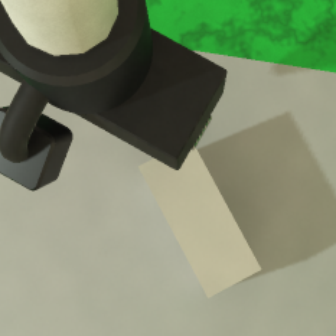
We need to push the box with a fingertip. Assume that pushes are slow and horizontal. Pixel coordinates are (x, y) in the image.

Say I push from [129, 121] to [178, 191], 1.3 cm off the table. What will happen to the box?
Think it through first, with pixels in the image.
In the image, it goes mostly down.
The center of mass is at [199, 220].
The push's line passes through the center of mass.
Pushing down, through the center of mass, slides it with almost no turn.
Answer: It slides along with almost no turn.
